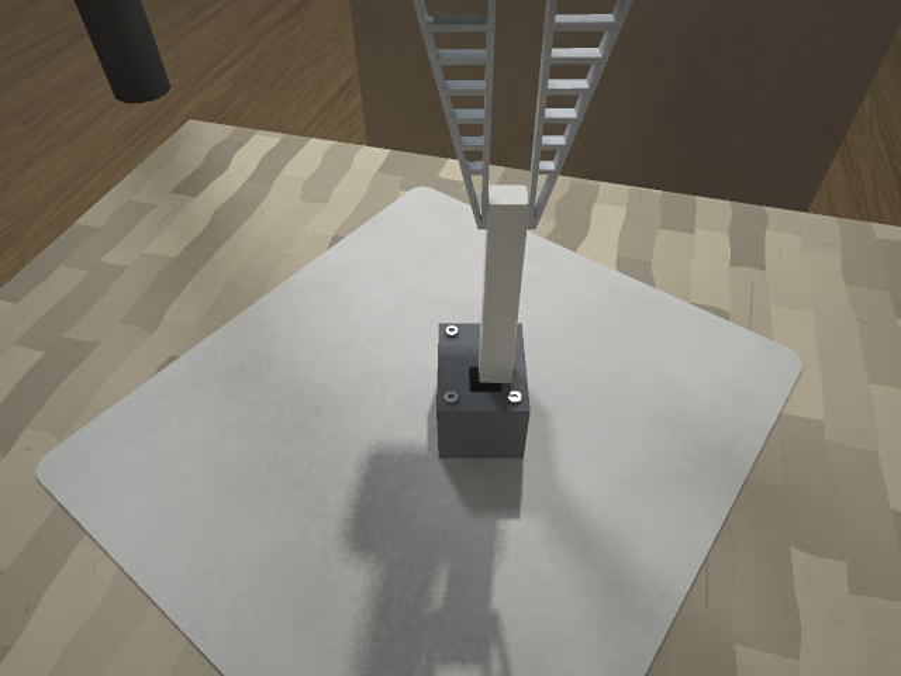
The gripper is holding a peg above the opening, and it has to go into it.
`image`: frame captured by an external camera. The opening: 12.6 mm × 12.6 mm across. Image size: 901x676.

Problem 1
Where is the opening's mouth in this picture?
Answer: (485, 379)

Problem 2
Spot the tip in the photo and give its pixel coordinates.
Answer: (494, 371)

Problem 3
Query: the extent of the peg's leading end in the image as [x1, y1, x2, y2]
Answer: [478, 360, 511, 383]

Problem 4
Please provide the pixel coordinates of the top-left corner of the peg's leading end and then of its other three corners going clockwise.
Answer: (478, 360), (509, 360), (511, 383), (479, 383)

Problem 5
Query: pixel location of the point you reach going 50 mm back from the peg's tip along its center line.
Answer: (502, 265)

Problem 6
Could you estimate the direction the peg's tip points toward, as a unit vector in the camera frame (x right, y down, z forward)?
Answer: [-0.01, 0.75, 0.67]

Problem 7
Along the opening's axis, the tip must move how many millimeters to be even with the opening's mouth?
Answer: 0.9 mm

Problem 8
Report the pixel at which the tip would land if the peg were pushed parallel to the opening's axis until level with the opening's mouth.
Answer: (494, 373)

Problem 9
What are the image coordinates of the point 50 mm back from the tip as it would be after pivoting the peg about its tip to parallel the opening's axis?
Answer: (501, 275)

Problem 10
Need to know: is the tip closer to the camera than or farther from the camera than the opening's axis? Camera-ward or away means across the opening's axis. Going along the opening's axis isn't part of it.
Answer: Farther

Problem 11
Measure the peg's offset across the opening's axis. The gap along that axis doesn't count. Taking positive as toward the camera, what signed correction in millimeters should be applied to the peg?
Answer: +3.3 mm

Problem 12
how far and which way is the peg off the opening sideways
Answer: 3.4 mm right

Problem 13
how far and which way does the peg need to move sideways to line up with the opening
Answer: 3.4 mm left

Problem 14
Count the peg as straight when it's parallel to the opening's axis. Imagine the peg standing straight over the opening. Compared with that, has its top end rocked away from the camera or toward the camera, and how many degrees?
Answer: Away from the camera, 6 degrees.

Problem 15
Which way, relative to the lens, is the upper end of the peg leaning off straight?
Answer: Away from the lens

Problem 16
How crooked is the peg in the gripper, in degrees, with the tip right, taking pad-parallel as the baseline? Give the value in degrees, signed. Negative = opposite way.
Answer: -1

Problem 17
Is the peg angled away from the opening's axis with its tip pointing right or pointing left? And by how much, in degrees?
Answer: 0 degrees

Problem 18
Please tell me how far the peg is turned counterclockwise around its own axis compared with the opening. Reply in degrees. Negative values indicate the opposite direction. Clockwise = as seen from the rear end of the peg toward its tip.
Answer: 0
